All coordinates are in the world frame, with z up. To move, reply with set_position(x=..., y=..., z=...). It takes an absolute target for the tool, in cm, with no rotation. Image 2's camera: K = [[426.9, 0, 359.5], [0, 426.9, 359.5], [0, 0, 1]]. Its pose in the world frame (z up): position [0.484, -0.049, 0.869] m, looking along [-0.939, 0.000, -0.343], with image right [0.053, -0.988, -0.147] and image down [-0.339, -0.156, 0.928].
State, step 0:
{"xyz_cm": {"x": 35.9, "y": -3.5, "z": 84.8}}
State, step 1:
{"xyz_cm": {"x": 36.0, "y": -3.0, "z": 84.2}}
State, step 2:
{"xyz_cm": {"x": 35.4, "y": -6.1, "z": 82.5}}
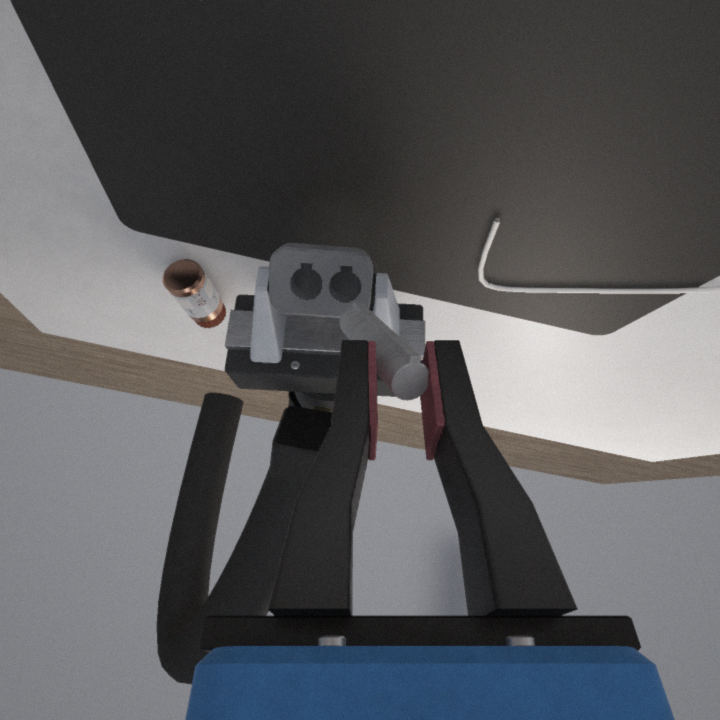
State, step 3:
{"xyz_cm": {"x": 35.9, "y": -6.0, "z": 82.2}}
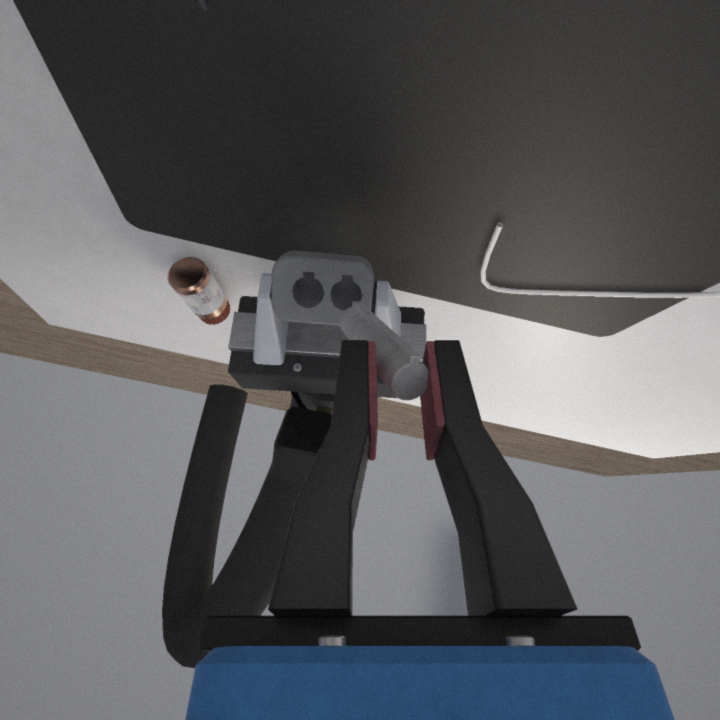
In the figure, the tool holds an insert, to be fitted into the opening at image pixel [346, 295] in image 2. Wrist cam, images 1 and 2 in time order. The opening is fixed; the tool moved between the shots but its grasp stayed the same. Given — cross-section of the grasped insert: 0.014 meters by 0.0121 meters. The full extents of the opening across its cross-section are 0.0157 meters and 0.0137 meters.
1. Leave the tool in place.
set_position(x=35.9, y=-6.0, z=82.2)
